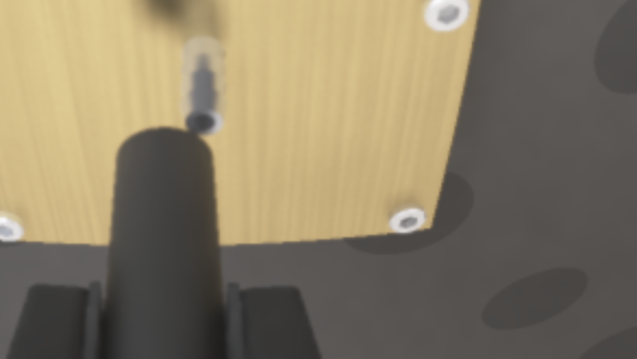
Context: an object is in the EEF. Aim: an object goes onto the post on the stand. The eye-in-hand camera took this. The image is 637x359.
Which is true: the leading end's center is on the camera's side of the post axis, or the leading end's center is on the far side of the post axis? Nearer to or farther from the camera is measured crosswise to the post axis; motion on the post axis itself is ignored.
Far side

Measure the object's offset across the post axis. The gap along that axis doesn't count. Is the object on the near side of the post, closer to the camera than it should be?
No
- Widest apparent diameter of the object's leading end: 98 px
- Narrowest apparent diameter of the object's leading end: 67 px

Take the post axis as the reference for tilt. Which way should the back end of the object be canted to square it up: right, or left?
It should be canted left.

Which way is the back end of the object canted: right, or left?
It's canted right.

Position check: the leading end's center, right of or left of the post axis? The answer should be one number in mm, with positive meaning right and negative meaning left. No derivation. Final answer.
-4.5

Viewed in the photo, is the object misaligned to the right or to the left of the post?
Left
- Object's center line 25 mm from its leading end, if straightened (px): x=155, y=336
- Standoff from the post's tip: 3.2 mm
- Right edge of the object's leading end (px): x=213, y=159
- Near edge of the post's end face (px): x=204, y=109

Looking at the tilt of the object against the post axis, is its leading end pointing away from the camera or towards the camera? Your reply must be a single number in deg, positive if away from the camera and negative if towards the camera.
2

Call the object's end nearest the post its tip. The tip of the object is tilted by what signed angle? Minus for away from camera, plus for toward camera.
-2°
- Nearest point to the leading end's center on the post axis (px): x=203, y=141
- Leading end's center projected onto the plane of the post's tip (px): x=165, y=140
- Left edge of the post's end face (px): x=184, y=122
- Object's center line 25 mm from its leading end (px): x=164, y=331
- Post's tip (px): x=203, y=122
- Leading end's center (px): x=164, y=159
